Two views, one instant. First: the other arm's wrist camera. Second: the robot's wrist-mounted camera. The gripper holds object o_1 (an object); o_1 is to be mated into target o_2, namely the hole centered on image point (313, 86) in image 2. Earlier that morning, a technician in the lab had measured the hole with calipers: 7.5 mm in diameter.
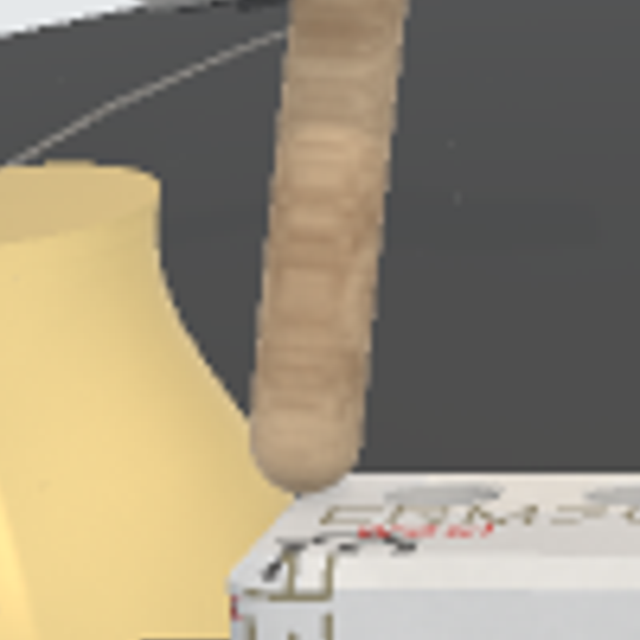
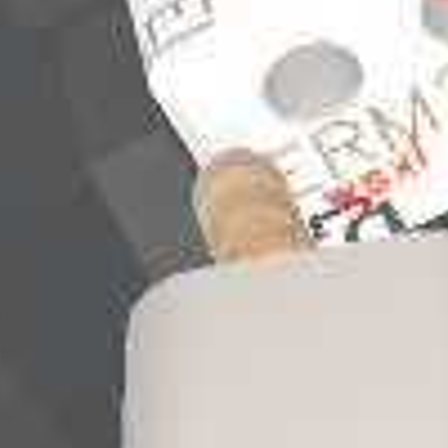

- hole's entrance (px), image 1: (441, 492)
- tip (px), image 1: (300, 493)
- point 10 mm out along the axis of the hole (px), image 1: (437, 336)
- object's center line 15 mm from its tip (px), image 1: (322, 252)
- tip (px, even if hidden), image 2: (231, 172)
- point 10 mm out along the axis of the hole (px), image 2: (344, 175)
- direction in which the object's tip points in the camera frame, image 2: [-0.20, -0.36, 0.91]
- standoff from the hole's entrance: 1 mm
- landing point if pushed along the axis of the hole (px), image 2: (229, 166)
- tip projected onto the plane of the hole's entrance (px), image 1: (300, 504)
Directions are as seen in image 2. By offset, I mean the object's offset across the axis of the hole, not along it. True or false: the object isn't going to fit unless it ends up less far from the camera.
True
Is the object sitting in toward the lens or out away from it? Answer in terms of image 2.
out
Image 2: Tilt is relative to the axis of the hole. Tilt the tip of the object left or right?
Right
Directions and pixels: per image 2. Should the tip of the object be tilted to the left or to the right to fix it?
The tip should be tilted to the right.
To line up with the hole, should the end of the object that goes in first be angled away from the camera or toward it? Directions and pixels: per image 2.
toward
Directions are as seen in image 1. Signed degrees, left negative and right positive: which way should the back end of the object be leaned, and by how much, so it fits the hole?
-7°
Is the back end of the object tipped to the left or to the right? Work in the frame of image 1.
right
